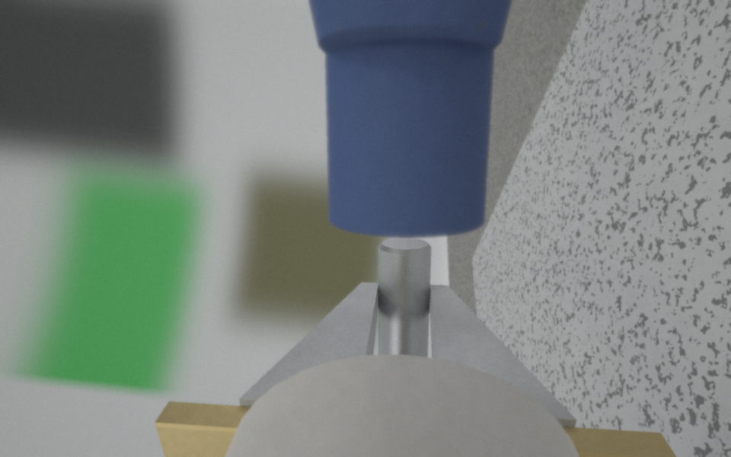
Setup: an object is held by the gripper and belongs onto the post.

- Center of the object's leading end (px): (405, 220)
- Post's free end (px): (404, 243)
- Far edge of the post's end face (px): (404, 237)
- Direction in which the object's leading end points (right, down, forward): [0.00, 0.98, 0.21]
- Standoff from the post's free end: 22 mm
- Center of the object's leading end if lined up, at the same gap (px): (406, 172)
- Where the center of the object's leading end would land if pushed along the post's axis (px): (402, 360)
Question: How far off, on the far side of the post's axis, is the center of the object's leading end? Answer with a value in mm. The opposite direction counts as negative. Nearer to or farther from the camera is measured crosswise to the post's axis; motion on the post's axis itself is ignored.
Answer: -69
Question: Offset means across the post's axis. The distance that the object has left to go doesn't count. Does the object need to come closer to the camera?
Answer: No.
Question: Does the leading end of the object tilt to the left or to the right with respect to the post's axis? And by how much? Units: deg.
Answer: Right, 0.1 degrees
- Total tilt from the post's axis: 1.0 degrees
